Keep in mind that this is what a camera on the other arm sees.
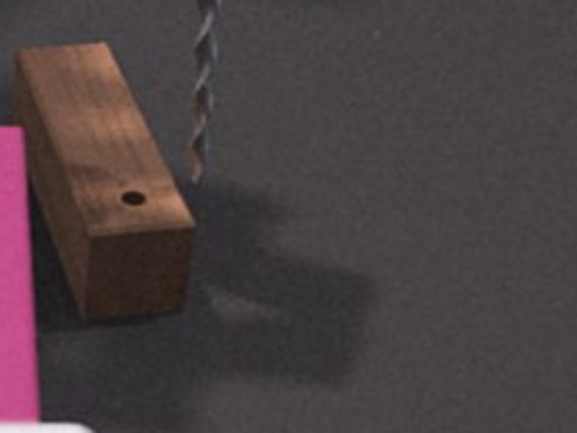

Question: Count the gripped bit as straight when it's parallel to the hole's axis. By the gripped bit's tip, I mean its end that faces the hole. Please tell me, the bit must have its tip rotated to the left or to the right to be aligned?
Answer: To the left.
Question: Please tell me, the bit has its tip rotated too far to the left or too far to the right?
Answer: Too far to the right.
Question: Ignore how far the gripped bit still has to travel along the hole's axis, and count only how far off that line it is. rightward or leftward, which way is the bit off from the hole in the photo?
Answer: rightward
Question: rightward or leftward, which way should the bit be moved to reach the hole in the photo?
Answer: leftward
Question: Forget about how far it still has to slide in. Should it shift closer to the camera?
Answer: Yes
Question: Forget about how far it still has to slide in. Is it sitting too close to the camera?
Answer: No
